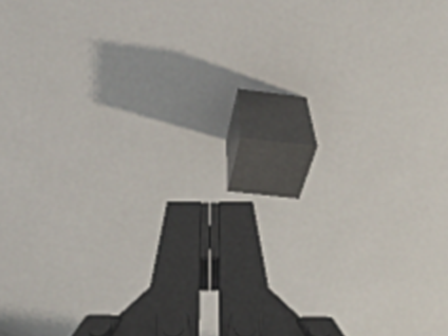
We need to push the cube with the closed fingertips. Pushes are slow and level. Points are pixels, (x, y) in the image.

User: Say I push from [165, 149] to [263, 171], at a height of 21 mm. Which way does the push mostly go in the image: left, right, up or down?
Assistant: right

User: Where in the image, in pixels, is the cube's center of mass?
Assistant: [267, 143]

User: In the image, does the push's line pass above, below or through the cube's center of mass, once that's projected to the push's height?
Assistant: Below it

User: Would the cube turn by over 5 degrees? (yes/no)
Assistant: yes
